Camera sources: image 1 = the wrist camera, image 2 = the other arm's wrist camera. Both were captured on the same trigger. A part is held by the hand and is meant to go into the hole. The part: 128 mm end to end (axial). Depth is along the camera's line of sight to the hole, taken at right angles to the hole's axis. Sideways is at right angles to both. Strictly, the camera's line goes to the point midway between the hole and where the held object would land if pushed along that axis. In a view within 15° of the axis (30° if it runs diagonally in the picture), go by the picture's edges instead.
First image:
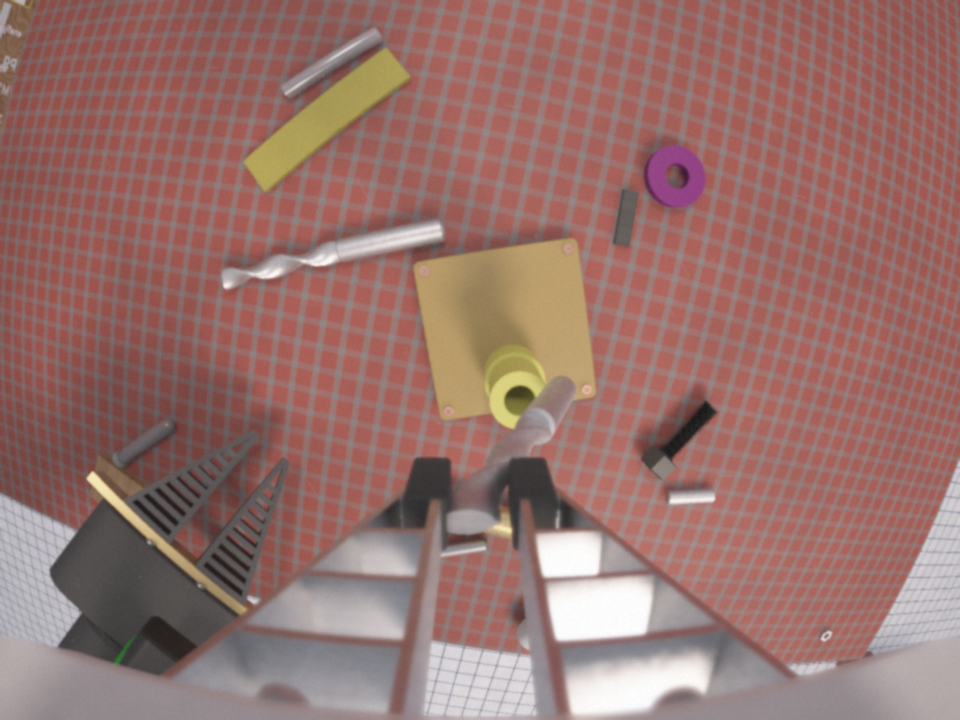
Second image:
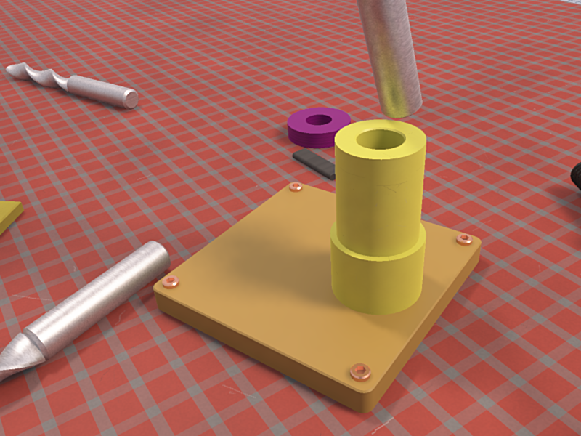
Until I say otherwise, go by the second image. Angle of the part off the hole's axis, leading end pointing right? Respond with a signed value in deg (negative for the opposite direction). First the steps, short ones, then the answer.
Leading end at [402, 108]
30 mm back along its center line: [384, 20]
If it were straight, that would be at [406, 8]
The difference has a component of 21.6 px left
At about 3.64 px/mm, that's 21.6 / 3.64 = 5.9 mm
Its rear end leans asin(5.9 / 30) = 11° that way, so its leading end points right
So: +11

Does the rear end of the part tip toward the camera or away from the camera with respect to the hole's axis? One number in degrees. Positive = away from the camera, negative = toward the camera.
-13

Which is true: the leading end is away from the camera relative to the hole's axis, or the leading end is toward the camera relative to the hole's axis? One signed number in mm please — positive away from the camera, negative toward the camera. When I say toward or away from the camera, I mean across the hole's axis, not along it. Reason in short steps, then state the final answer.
The second image: leading end at [402, 108], hole at [380, 138]
The first image: leading end at [562, 389], hole at [519, 400]
Let g be the gap along the axis, d the offset away from the second image's camera, and s the offset to the right in the second image
s ≈ 6.1 mm
In the second image it looks 9.2 mm out along the axis: 0.9 g + 0.43 d - 0.01 s = 9.2
In the first image it looks 18.9 mm across the axis (right is positive): 0.94 d + 0.35 s = 18.9
Solving: g = 1.8 mm, d = 17.8 mm
So: +17.8
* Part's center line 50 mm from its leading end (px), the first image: [539, 421]
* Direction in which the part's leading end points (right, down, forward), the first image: [0.30, -0.17, 0.94]
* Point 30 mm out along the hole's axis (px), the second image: [382, 33]
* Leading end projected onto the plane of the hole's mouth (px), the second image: [401, 113]
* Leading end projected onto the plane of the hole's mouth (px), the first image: [561, 388]
